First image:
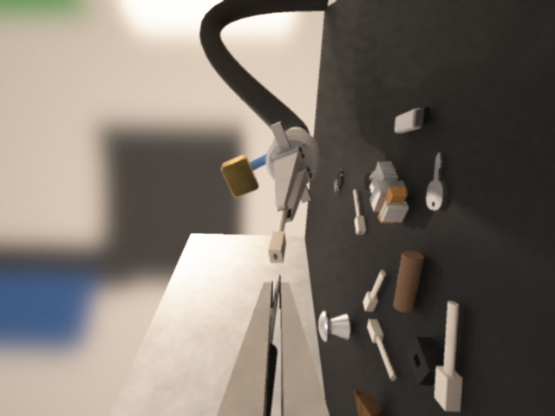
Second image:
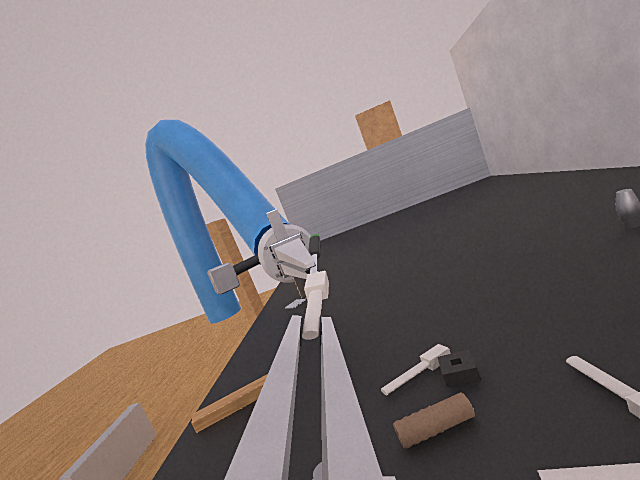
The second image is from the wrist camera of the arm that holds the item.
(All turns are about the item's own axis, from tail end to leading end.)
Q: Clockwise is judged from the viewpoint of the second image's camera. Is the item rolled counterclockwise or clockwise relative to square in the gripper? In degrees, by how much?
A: Counterclockwise, 16.6°
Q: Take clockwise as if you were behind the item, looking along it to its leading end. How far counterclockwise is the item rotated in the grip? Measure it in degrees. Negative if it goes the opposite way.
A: 16.6
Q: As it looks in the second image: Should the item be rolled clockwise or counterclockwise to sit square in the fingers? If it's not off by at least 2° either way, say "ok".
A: Clockwise
